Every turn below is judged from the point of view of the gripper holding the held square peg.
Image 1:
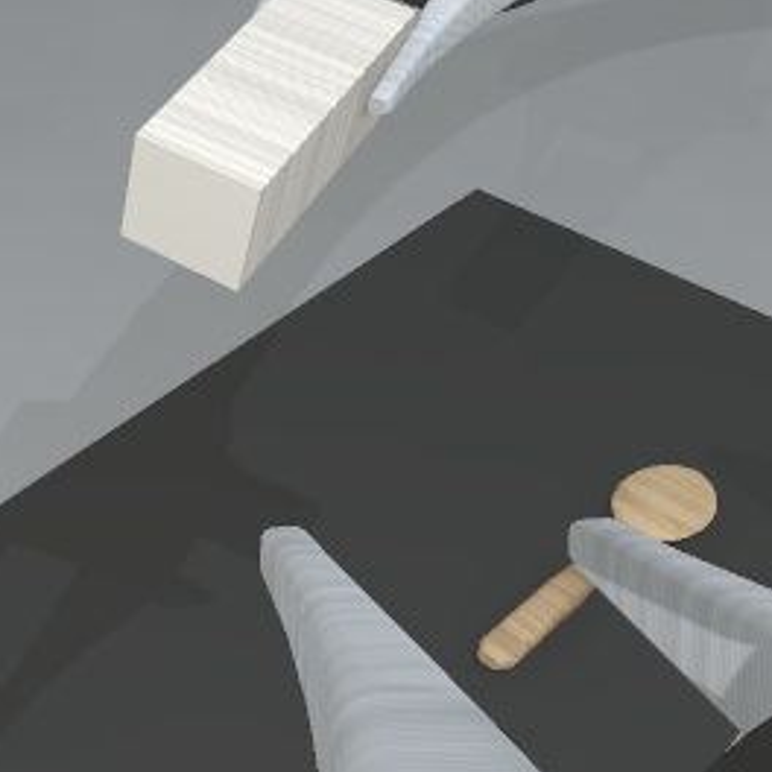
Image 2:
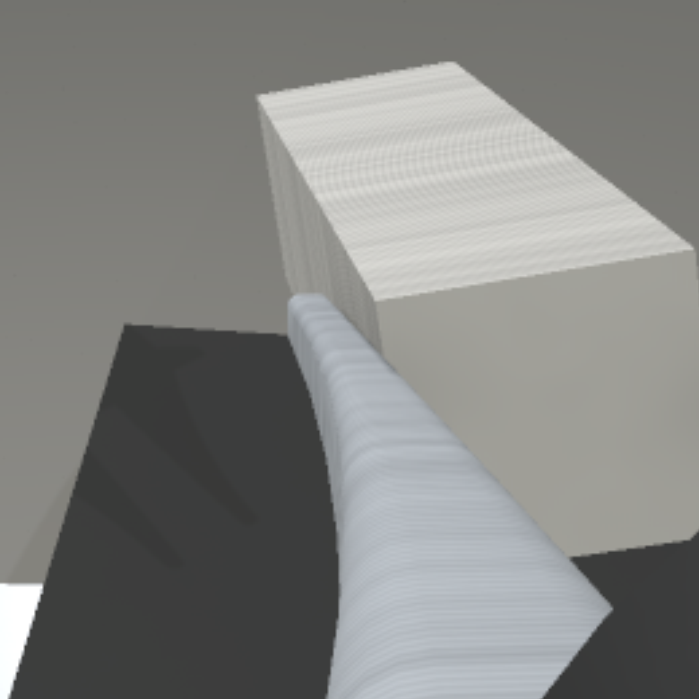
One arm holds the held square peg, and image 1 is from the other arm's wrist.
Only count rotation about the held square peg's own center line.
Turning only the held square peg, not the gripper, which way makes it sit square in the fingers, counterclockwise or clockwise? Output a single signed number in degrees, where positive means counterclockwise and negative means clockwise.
-10
